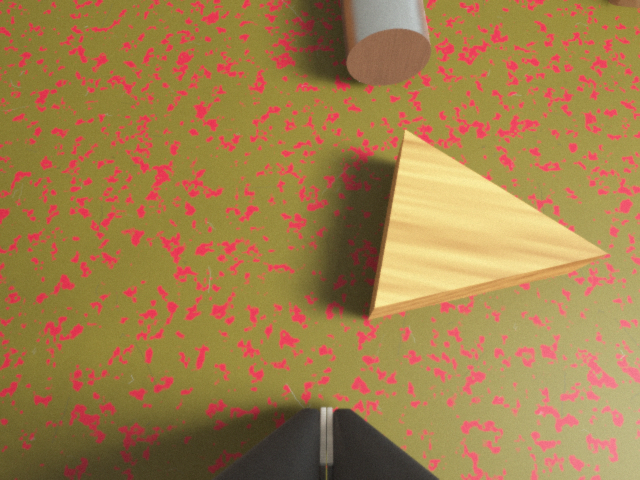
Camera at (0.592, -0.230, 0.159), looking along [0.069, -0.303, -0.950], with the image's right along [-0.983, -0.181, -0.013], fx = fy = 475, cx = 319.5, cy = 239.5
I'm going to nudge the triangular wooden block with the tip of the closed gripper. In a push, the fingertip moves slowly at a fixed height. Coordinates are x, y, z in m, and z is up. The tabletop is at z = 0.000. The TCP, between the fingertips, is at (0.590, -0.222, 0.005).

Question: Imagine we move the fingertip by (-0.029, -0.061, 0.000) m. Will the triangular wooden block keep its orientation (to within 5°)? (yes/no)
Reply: no

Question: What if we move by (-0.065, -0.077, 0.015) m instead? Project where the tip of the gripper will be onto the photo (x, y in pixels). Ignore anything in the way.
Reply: (575, 207)

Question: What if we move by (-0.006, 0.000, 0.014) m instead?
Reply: (348, 430)
